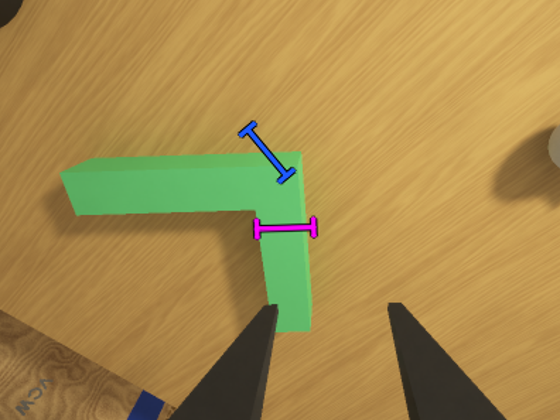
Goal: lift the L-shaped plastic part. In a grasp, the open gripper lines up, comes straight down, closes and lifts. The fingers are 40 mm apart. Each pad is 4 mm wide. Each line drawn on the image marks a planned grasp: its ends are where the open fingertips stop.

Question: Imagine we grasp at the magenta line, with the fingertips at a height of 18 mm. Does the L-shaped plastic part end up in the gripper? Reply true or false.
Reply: true
